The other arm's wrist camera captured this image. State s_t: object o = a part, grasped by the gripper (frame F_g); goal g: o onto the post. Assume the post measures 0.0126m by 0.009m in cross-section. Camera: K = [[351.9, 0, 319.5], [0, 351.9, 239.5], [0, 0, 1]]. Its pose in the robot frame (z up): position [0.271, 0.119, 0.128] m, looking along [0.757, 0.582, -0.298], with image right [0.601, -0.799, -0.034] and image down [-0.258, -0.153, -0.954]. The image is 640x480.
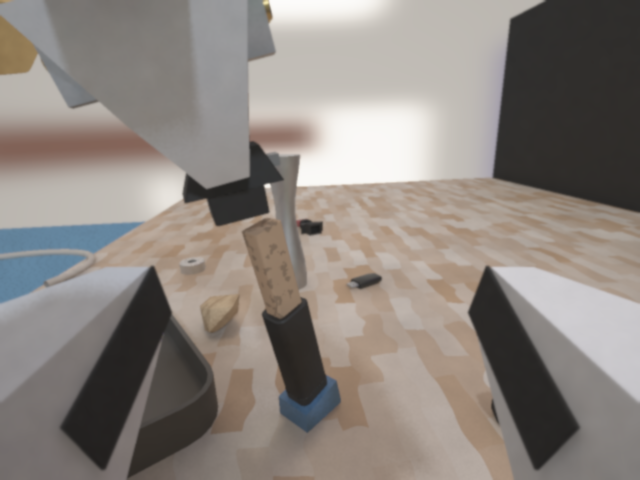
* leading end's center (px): (239, 213)
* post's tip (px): (261, 226)
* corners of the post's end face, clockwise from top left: (240, 231), (266, 217), (282, 220), (256, 235)
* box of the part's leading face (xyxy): [210, 201, 270, 227]
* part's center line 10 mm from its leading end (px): (233, 185)
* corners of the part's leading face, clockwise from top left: (210, 213), (260, 201), (270, 213), (216, 227)
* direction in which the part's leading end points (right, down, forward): [0.12, 0.89, 0.44]
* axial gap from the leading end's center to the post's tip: 7.6 mm
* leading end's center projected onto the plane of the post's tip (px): (245, 233)
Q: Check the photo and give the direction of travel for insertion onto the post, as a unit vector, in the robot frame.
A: [0.22, -0.02, -0.97]
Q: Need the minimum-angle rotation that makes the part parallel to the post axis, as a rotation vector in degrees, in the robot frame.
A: [-2, -3, 0]
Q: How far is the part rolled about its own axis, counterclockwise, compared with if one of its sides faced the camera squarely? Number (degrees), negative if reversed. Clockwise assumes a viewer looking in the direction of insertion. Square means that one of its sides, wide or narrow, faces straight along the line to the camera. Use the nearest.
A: 7
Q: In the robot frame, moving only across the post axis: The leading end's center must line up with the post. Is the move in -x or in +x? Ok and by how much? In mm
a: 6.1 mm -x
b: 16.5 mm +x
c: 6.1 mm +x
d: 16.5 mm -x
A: c
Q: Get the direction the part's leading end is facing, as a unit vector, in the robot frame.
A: [0.18, 0.02, -0.98]
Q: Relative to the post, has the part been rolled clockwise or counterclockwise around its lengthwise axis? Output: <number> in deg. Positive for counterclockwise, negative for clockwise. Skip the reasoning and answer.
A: -26
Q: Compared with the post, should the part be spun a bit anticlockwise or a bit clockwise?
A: anticlockwise
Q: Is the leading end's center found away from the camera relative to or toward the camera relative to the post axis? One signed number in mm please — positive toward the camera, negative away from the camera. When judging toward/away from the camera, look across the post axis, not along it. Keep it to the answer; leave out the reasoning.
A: 2.5
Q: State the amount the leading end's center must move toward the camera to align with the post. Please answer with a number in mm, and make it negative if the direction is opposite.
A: -2.5
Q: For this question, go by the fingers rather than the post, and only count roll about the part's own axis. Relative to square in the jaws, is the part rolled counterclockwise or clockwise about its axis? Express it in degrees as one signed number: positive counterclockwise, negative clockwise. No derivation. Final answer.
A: 14
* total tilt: 4 degrees
